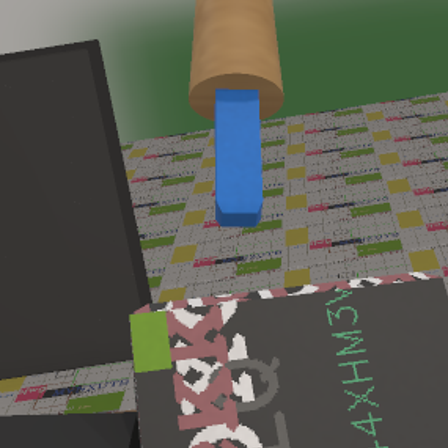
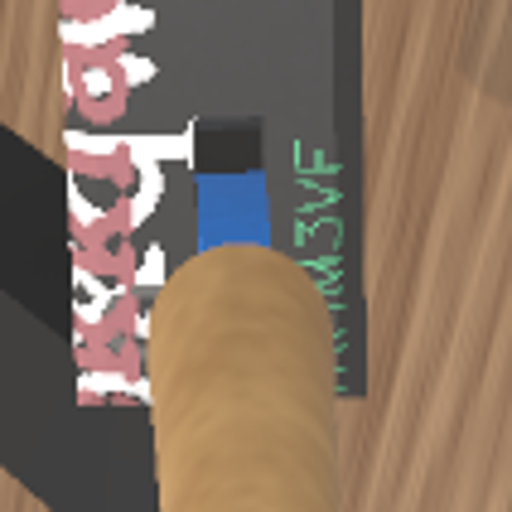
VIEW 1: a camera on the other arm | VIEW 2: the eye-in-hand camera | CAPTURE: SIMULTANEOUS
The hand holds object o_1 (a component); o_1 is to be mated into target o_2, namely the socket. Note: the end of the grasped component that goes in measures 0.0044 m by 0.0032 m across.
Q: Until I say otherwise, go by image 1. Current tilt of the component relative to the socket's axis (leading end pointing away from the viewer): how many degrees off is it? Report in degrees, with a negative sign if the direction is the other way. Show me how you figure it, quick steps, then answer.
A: Leading end at (239, 220)
20 mm back along its center line: (235, 61)
If it were straight, that would be at (211, 59)
The difference has a component of 4.3 px away from the viewer
At about 6.05 px/mm, that's 4.3 / 6.05 = 0.7 mm
Its back end leans asin(0.7 / 20) = 2° that way, so its leading end points toward the viewer
Final answer: -2
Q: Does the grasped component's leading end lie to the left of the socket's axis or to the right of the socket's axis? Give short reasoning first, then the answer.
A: Leading end at (239, 220), socket at (270, 325)
Gap along the axis ≈ 11.2 mm
Pushed straight in, it lands at (257, 327)
Its miss has a component of 12.6 px to the left
Scale that way ≈ 11.36 px/mm
Offset = 12.6 / 11.36 = 1.1 mm
Final answer: Left
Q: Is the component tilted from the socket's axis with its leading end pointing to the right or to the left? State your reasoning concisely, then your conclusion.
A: Leading end at (239, 220)
20 mm back along its center line: (235, 61)
If it were straight, that would be at (211, 59)
The difference has a component of 23.6 px to the right
At about 9.45 px/mm, that's 23.6 / 9.45 = 2.5 mm
Its back end leans asin(2.5 / 20) = 7° that way, so its leading end points to the left
Final answer: Left
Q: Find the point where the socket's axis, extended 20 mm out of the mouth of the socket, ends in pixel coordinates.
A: (237, 143)
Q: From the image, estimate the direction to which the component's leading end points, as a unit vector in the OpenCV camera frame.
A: [0.06, 0.78, -0.62]
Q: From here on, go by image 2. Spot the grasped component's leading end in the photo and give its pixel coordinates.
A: (231, 205)
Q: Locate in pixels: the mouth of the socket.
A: (228, 162)
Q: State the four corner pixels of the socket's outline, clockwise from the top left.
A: (192, 118), (262, 116), (264, 205), (195, 207)
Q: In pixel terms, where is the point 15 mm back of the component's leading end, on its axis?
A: (240, 347)
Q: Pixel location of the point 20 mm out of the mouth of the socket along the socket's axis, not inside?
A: (231, 285)
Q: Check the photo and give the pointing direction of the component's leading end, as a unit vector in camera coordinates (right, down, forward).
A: [-0.01, -0.44, 0.90]
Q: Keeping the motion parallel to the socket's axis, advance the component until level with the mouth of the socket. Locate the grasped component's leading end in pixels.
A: (229, 141)
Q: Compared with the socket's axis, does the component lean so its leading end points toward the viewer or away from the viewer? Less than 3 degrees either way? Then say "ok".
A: Toward
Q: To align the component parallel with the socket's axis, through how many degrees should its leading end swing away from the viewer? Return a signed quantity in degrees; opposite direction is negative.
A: +7
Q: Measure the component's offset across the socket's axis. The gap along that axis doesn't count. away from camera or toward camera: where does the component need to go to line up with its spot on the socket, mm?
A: away from camera, 1.1 mm
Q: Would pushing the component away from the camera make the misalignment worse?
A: No
